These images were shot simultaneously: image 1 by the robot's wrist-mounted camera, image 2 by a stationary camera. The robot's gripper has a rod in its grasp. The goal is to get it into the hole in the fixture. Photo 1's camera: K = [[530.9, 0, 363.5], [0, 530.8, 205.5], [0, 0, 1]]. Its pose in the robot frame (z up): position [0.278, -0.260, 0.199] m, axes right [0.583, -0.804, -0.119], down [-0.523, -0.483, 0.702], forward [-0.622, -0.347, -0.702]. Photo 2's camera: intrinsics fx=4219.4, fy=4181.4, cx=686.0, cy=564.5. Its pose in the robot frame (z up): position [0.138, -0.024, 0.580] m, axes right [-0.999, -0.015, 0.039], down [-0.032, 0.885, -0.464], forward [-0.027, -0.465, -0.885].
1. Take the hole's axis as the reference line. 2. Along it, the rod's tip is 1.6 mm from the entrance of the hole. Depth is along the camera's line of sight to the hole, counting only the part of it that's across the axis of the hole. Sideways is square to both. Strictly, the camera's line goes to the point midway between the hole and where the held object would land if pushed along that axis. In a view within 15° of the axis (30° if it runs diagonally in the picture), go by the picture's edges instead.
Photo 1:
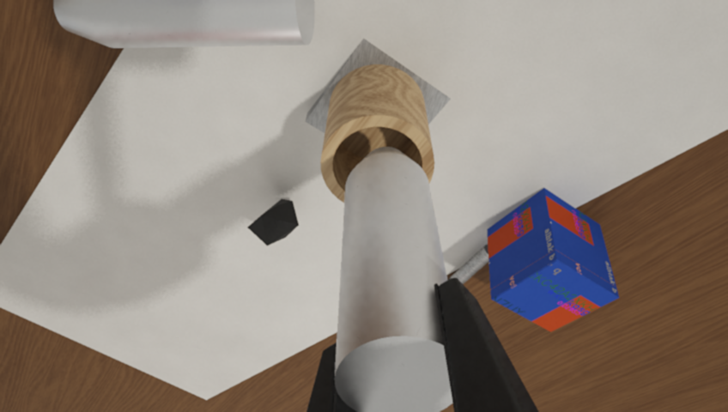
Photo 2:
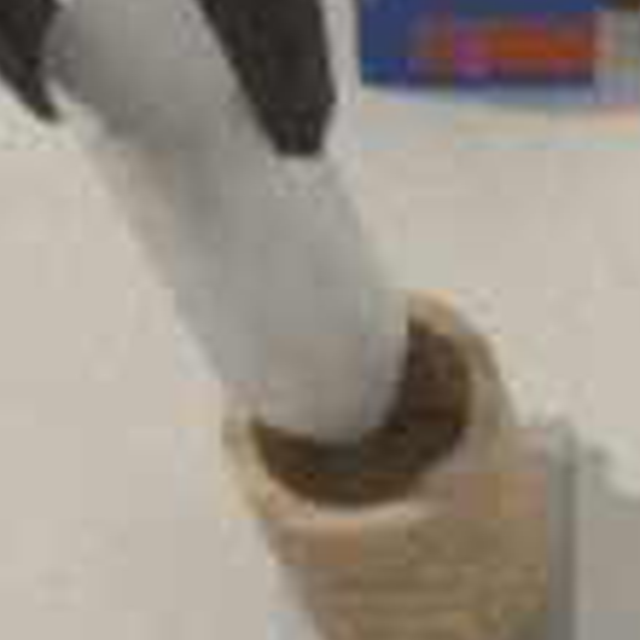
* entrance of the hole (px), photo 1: [377, 166]
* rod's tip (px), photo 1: [385, 166]
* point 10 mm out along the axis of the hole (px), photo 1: [377, 182]
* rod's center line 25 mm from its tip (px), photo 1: [388, 205]
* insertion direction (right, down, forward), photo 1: [0.02, -0.59, 0.81]
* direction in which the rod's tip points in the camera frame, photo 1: [0.00, -0.56, 0.83]
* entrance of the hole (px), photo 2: [361, 410]
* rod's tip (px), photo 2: [340, 396]
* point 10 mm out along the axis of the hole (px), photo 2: [346, 375]
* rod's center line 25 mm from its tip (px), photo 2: [293, 310]
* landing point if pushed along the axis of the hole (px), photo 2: [343, 402]
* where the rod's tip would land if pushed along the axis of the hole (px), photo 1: [385, 163]
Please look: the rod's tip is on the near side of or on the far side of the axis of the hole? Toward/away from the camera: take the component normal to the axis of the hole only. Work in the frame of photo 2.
far side
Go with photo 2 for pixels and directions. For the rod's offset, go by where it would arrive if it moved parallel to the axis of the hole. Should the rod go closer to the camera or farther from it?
Closer
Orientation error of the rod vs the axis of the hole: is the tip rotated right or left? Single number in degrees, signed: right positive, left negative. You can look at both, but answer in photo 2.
3
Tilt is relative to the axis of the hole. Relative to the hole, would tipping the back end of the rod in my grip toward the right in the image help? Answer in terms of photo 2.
Yes
